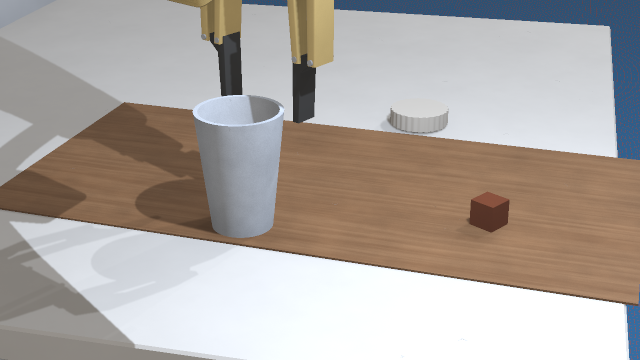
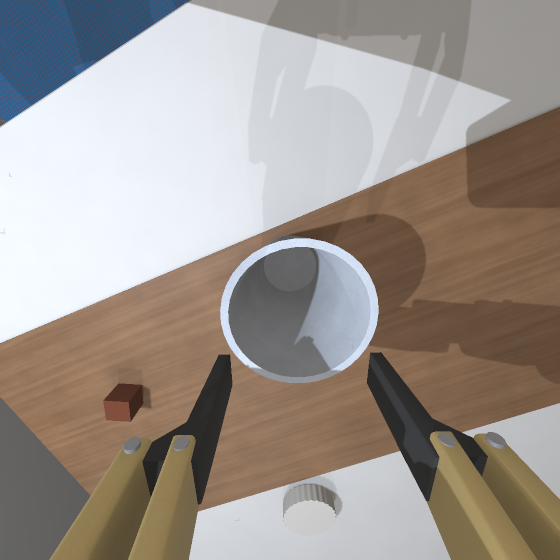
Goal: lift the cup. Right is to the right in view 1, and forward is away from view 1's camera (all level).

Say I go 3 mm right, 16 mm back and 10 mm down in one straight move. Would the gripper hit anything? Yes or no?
Yes
